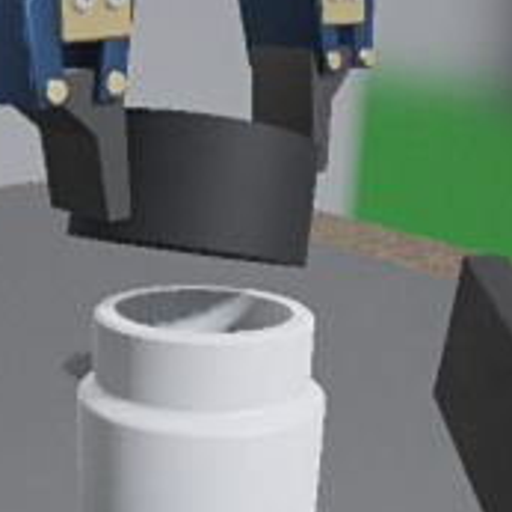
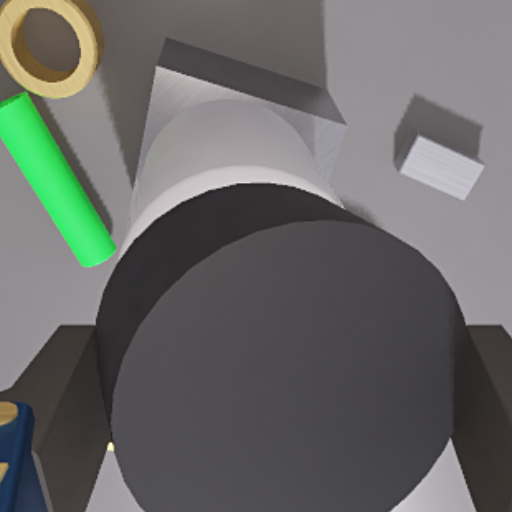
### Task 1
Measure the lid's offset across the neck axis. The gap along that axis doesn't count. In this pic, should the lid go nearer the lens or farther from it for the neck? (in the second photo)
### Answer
Farther
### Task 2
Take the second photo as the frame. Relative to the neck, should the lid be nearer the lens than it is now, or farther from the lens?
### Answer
Farther
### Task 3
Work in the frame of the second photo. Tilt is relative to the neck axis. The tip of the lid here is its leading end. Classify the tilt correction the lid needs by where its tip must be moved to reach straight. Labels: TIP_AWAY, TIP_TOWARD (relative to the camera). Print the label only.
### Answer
TIP_TOWARD
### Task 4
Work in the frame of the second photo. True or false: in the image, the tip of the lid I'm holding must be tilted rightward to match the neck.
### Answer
True
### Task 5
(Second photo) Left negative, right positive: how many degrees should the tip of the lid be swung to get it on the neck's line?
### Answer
13°
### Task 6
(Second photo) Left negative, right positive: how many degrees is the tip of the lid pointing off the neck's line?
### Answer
-13°
